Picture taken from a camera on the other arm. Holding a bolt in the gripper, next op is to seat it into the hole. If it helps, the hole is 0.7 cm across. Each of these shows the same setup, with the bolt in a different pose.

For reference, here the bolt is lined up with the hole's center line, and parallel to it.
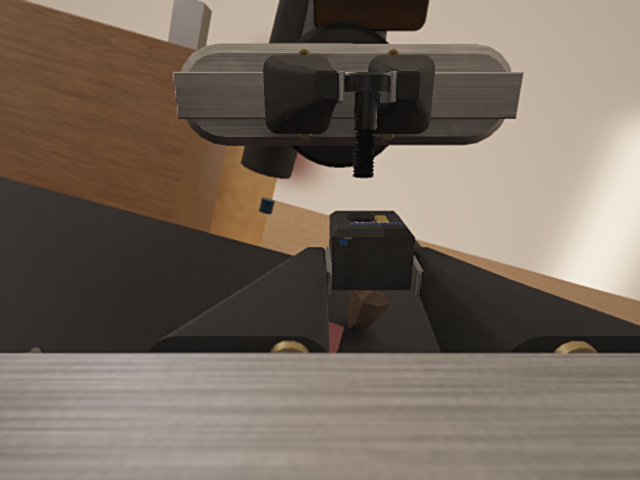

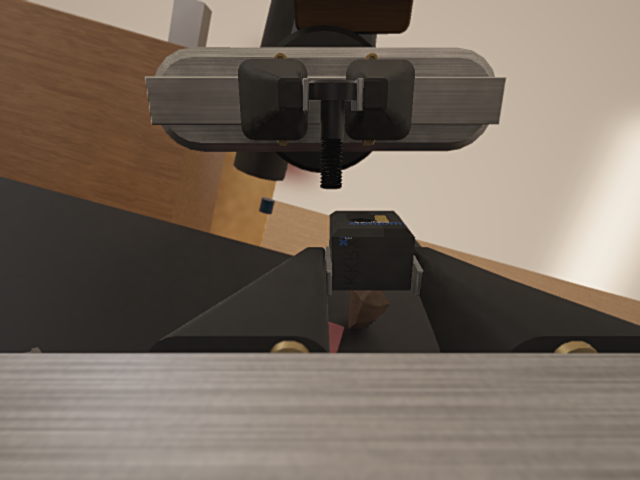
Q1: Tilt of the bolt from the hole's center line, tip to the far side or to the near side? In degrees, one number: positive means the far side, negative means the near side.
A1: 0

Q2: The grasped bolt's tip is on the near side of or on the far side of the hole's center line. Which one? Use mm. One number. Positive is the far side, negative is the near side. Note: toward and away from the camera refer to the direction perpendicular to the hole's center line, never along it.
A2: -5

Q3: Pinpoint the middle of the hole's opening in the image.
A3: (361, 217)

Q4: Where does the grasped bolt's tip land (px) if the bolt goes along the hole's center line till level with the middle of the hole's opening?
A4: (330, 222)

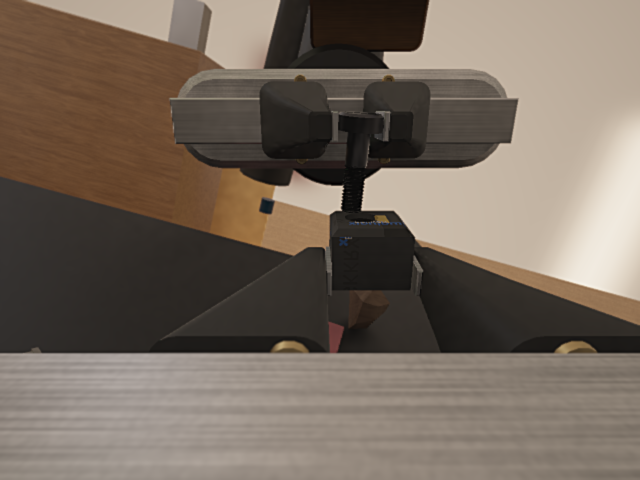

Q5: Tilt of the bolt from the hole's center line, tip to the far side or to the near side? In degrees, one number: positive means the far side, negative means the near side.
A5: +4

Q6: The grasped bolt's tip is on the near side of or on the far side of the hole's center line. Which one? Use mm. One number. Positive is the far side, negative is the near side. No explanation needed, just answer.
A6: -1

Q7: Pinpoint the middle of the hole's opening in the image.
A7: (361, 217)

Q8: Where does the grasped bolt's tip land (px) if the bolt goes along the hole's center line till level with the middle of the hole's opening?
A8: (350, 218)
